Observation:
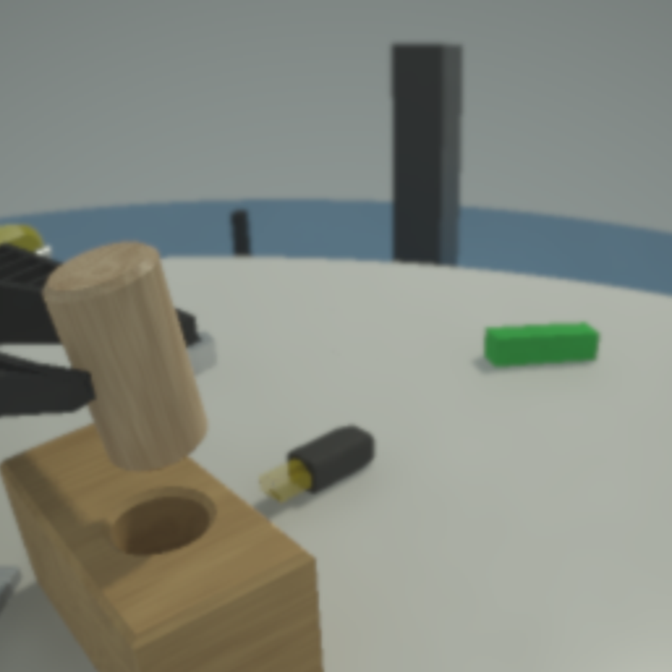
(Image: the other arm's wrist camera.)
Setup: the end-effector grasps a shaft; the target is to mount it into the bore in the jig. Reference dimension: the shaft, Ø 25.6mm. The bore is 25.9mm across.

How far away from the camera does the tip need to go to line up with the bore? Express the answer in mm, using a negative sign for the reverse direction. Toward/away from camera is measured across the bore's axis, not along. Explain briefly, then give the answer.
Tip at [159, 442], bore at [158, 518]
Gap along the axis ≈ 19.8 mm
Pushed straight in, it lands at [172, 508]
Its miss has a component of 6.8 px further from the camera
Scale that way ≈ 2.16 px/mm
Offset = 6.8 / 2.16 = 3.1 mm
Final answer: -3.1

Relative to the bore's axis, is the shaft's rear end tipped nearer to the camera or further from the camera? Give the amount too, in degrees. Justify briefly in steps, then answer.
If it were straight, the shaft would be seen about 62° from end-on
It's seen about 56° from end-on
Its rear end leans 62 - 56 = 6° nearer to the camera, so its tip points further from the camera
Final answer: Nearer, 6°

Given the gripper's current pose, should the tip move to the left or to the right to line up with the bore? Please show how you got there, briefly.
Tip at [159, 442], bore at [158, 518]
Gap along the axis ≈ 19.8 mm
Pushed straight in, it lands at [172, 508]
Its miss has a component of 15.3 px to the right
Scale that way ≈ 3.91 px/mm
Offset = 15.3 / 3.91 = 3.9 mm
Final answer: Left

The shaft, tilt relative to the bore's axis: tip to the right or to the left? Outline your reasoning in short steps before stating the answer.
Tip at [159, 442]
30 mm back along its center line: [122, 337]
If it were straight, that would be at [139, 327]
The difference has a component of 18.2 px to the left
At about 4.52 px/mm, that's 18.2 / 4.52 = 4.0 mm
Its rear end leans asin(4.0 / 30) = 8° that way, so its tip points to the right
Final answer: Right
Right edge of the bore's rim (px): [208, 508]
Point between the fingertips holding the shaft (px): [137, 360]
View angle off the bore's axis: 56°
